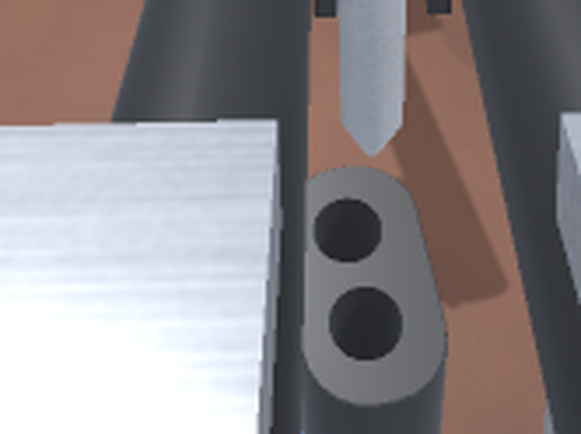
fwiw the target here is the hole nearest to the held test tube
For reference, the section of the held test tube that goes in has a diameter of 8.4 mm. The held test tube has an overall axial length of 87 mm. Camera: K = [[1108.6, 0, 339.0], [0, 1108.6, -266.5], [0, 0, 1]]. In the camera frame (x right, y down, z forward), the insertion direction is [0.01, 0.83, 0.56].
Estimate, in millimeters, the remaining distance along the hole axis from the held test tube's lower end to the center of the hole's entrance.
48.8 mm
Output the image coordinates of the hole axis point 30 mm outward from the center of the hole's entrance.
(365, 217)
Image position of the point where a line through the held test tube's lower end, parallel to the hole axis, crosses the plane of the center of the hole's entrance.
(370, 333)
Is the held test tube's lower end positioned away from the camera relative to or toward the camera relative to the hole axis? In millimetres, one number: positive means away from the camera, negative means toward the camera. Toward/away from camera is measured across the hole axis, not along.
-1.7
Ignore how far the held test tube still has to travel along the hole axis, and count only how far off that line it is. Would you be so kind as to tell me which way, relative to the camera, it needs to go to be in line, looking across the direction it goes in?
Away from the camera
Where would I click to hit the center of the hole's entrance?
(365, 322)
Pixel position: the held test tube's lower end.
(371, 149)
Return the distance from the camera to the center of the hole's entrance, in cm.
20.7 cm
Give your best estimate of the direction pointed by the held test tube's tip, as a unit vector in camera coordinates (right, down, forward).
[0.02, 0.83, 0.56]
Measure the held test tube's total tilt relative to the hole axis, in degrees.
0 deg
